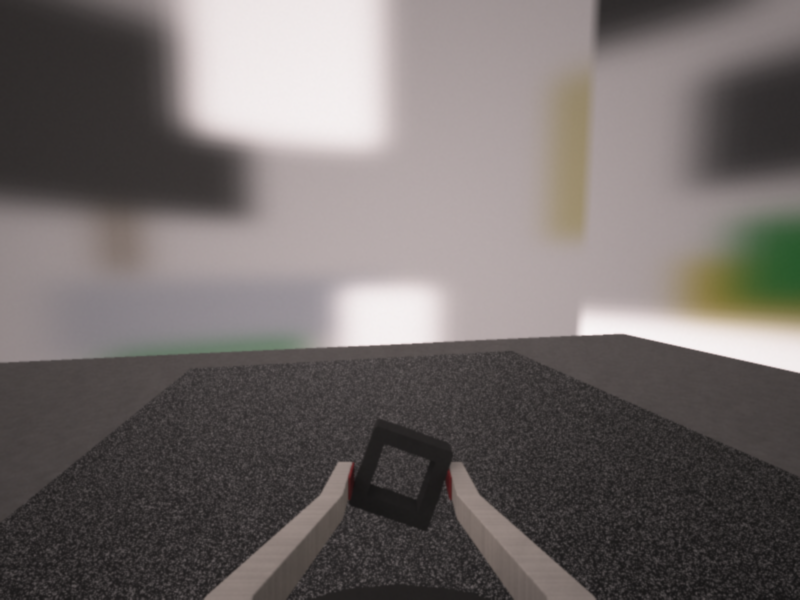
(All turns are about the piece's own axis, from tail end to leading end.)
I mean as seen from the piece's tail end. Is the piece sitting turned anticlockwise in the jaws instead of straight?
no
